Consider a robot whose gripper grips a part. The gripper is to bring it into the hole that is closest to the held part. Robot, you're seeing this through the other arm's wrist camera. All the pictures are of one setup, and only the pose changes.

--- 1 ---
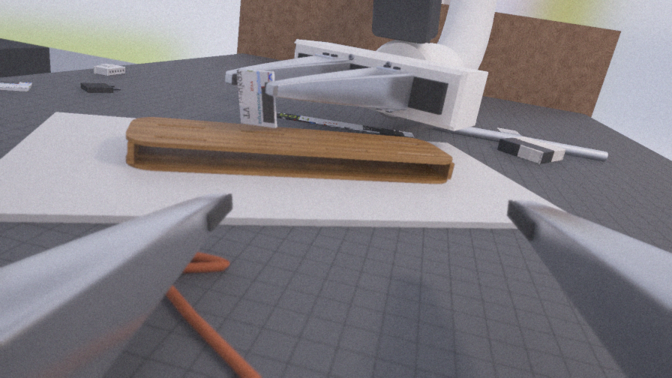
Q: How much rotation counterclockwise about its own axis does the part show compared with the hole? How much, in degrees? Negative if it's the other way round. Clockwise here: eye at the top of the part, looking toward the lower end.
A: -40.7

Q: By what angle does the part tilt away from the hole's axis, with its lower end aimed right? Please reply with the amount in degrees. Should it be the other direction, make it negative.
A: +8.9

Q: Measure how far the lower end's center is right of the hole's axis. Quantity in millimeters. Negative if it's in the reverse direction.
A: -2.6

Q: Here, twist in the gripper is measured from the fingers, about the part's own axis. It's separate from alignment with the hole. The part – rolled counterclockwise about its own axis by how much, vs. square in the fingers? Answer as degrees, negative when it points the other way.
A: +10.9

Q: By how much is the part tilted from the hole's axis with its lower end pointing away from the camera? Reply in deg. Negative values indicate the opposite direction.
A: +1.9
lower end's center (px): x=258, y=125
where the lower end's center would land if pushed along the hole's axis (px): x=258, y=132
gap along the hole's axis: 4.1 mm

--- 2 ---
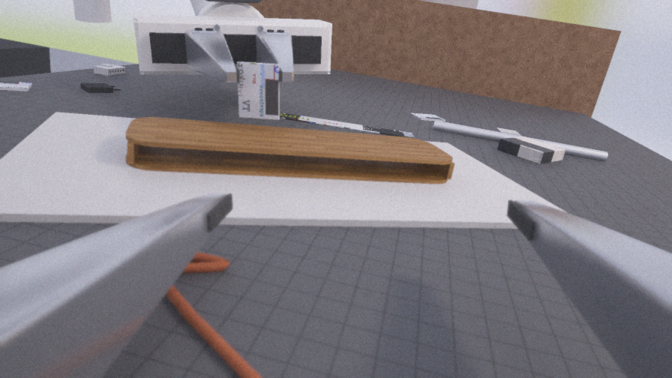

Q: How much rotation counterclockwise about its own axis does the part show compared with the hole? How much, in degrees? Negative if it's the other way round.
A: -22.1

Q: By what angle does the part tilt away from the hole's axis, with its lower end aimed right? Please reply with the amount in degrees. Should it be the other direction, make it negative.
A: +6.4

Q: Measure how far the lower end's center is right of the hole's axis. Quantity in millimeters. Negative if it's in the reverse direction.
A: -2.7

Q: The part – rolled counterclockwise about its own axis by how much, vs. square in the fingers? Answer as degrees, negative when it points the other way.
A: -22.1

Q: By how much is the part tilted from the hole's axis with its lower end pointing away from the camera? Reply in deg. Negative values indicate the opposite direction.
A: +2.0
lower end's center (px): x=259, y=118
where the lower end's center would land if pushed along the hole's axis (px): x=258, y=131
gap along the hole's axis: 8.0 mm
